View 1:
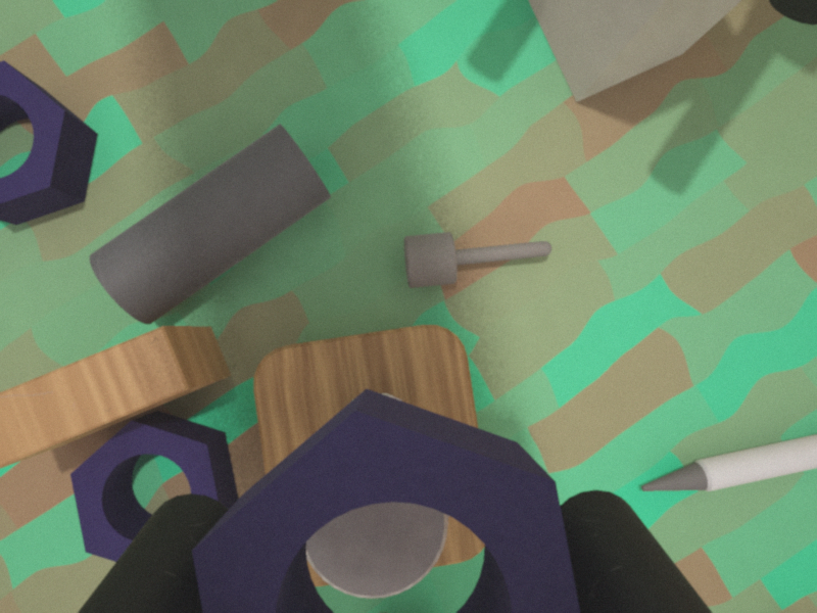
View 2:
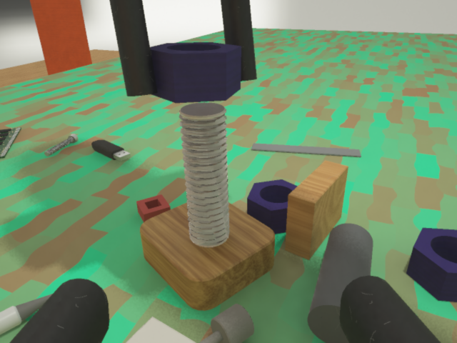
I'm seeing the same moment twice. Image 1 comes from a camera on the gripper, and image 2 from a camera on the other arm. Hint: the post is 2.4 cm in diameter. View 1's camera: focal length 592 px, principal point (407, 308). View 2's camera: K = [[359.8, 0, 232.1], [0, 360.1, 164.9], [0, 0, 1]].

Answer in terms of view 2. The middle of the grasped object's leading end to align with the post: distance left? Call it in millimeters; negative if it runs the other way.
-2.9

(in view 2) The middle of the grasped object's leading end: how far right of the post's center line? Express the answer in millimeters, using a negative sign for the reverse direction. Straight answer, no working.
-2.9

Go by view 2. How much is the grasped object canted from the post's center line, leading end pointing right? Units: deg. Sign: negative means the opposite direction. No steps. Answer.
-1

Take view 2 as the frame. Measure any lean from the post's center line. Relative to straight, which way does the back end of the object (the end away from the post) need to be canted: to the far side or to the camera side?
Camera side

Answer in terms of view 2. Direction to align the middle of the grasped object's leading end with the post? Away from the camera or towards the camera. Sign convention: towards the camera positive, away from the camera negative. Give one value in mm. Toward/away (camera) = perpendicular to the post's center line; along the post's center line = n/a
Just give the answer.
-1.2

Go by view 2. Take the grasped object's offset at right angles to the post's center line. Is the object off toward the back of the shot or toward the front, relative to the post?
Toward the front

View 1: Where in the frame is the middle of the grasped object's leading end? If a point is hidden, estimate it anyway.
(395, 546)

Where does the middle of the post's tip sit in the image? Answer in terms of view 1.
(373, 523)

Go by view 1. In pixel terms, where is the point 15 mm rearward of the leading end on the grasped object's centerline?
(394, 597)

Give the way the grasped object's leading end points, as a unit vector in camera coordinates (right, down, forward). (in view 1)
[-0.01, 0.02, 1.00]

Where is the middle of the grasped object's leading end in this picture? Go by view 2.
(195, 91)

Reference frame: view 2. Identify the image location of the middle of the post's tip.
(202, 108)

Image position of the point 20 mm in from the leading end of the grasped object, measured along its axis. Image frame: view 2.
(193, 48)

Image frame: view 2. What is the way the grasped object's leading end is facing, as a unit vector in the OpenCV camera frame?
[-0.01, 0.91, 0.42]

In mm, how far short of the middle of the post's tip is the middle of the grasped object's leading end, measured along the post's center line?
9.0 mm

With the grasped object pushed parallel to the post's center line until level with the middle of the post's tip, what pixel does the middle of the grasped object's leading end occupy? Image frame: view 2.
(196, 109)

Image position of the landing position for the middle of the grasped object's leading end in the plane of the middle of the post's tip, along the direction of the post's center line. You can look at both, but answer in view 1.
(393, 525)

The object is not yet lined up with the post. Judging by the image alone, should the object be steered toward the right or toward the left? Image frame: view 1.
Toward the left

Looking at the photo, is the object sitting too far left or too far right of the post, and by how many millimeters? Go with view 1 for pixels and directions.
Too far right, 3.1 mm
